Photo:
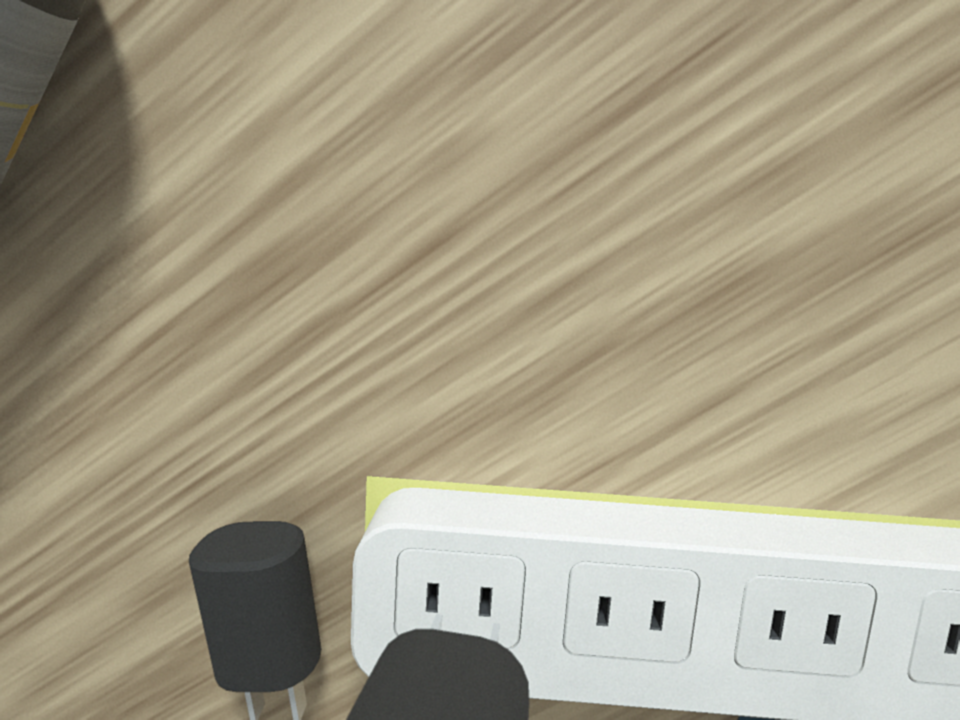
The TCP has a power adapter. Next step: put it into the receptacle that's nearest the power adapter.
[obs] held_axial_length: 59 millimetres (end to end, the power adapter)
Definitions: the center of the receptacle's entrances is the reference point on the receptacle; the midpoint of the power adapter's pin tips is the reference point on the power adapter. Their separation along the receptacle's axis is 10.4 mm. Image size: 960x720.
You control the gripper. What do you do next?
Swing the power adapter's back end 6 degrees to the right and 7 degrees away from the viewer, pivoting on its tip. Shift the power adapter 2.6 mm to the left and 0.7 mm toward the viewer. Then slide it straight in.
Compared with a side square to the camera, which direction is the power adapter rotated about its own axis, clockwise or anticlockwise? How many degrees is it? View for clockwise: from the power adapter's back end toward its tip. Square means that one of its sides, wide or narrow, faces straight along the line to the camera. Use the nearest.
anticlockwise, 10 degrees
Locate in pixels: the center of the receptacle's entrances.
(458, 599)
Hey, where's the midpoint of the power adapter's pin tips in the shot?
(466, 631)
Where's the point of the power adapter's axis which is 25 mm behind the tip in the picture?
(445, 707)
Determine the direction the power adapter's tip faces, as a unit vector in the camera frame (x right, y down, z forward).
[0.12, -0.03, 0.99]
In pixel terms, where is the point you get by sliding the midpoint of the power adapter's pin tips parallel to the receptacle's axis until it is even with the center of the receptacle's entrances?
(469, 603)
